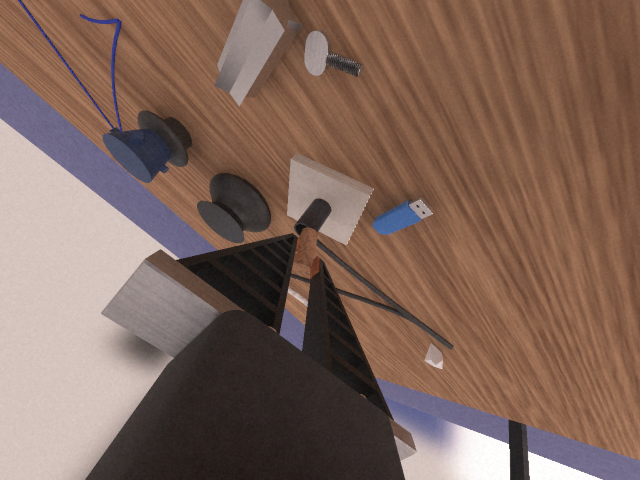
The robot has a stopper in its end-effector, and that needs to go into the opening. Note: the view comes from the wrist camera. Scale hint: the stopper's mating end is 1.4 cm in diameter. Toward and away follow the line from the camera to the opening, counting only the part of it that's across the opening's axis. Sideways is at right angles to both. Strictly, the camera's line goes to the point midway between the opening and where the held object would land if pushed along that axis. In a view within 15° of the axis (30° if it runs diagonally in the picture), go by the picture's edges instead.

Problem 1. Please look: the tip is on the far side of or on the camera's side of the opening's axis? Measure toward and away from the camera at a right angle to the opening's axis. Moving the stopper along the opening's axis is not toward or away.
camera's side

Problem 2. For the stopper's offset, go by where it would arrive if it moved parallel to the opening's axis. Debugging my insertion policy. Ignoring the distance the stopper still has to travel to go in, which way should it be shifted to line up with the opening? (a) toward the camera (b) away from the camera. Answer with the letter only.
b

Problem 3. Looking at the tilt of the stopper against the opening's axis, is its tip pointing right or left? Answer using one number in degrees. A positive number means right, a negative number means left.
-16

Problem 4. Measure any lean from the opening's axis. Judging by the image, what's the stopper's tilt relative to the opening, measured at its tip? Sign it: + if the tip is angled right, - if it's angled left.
-16°

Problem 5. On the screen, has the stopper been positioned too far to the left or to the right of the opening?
It has been positioned too far to the right.

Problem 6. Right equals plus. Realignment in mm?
-4 mm
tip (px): (310, 231)
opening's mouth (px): (304, 231)
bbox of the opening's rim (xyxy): [295, 224, 312, 238]
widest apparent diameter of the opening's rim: 20 px
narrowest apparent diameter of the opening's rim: 11 px
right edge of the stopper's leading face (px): (317, 234)
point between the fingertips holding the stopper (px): (305, 250)
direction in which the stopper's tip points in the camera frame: [0.23, -0.86, 0.46]
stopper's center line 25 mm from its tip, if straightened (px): (291, 258)
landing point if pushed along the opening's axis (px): (314, 226)
